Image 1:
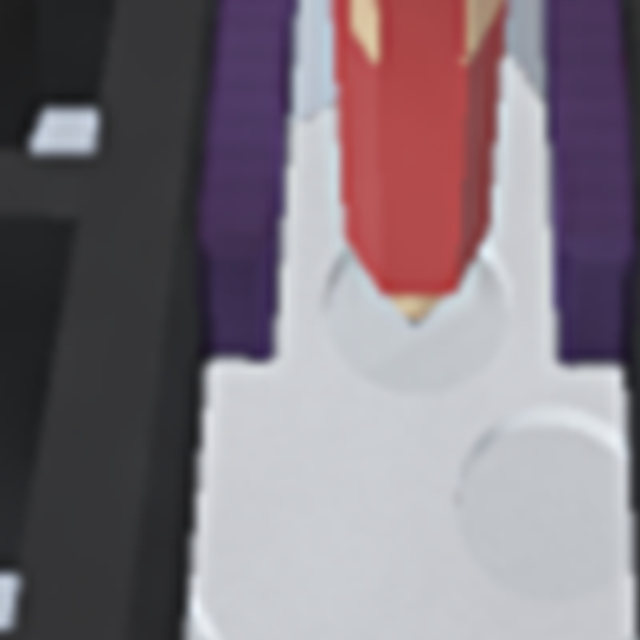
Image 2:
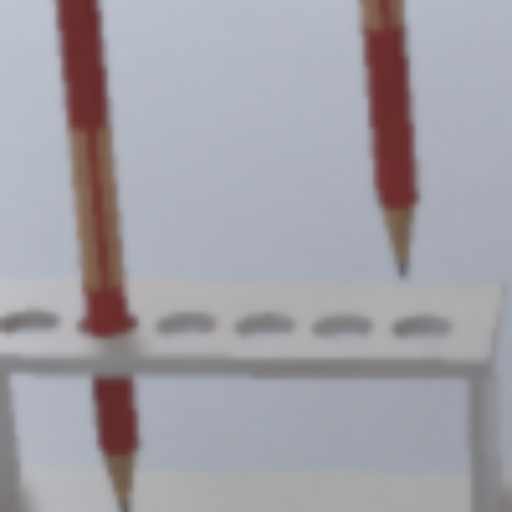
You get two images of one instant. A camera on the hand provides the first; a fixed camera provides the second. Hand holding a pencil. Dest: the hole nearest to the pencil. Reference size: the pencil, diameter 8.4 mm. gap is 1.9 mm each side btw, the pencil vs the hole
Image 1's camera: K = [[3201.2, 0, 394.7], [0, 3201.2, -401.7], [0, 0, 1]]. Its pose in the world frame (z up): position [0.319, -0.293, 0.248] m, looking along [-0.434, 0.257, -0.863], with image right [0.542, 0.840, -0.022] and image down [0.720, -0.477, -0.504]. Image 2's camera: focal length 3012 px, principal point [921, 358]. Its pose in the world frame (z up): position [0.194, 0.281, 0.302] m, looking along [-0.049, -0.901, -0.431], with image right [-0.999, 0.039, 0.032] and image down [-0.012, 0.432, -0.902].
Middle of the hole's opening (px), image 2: [422, 328]
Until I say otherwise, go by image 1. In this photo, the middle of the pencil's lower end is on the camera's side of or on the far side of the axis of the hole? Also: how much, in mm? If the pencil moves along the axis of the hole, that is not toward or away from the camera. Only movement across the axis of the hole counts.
Camera's side, 4.1 mm
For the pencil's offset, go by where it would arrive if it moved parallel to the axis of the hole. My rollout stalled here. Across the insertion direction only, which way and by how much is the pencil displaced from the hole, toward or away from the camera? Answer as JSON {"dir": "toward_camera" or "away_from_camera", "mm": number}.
{"dir": "toward_camera", "mm": 4.1}
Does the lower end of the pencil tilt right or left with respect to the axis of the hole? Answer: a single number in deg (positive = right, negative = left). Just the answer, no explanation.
-1
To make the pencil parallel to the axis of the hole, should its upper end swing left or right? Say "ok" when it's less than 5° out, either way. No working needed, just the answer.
ok
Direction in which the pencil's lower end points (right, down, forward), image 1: [0.00, 0.48, 0.87]
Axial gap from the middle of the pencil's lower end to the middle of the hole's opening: 9.5 mm
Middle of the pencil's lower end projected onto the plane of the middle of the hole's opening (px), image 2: [405, 323]
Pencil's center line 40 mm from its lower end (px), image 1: [418, 88]
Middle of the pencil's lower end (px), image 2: [403, 279]
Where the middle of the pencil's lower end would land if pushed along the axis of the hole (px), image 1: [418, 364]
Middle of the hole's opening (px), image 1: [418, 301]
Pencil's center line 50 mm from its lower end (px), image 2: [384, 38]
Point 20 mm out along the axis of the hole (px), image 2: [418, 234]
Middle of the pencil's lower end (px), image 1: [415, 318]
